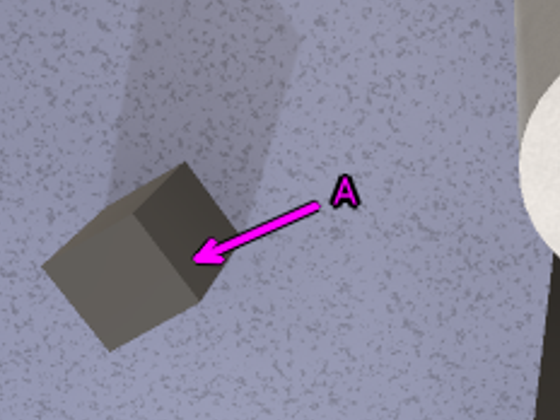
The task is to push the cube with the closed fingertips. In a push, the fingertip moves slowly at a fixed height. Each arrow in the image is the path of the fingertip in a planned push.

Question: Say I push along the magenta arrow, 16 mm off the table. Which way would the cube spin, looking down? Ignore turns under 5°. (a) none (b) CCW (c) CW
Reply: c
